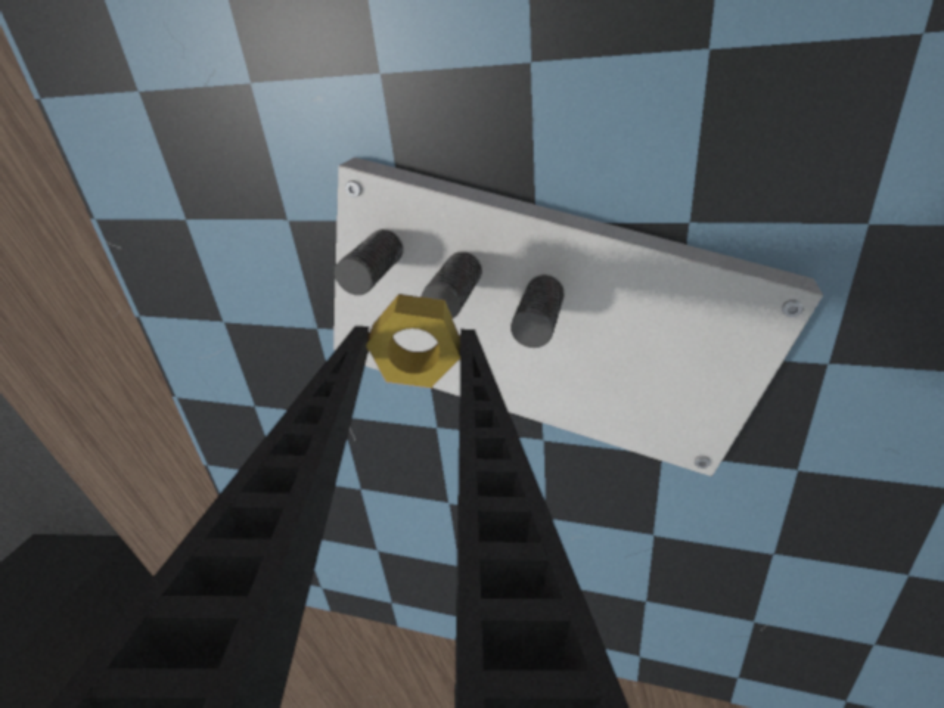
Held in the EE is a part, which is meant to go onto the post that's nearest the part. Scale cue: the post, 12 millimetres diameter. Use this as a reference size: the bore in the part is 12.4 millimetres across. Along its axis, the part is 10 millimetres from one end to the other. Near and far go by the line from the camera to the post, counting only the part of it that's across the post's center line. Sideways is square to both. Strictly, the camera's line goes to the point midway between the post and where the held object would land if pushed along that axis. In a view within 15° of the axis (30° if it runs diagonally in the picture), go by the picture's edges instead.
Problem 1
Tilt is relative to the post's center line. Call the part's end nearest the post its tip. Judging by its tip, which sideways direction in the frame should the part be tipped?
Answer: Right
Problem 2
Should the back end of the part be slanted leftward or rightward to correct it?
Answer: It should be slanted leftward.
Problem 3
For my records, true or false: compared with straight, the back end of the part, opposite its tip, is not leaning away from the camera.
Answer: True
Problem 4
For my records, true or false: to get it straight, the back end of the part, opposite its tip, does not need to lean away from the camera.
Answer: False
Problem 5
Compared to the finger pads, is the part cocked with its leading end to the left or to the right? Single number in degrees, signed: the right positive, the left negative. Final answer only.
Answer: 0
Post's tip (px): (439, 303)
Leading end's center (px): (416, 330)
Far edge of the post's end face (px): (429, 317)
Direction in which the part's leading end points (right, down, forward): [-0.02, -0.50, 0.86]
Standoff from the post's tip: 14.9 mm
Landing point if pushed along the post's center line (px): (436, 302)
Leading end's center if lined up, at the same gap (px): (420, 331)
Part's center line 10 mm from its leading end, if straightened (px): (401, 351)
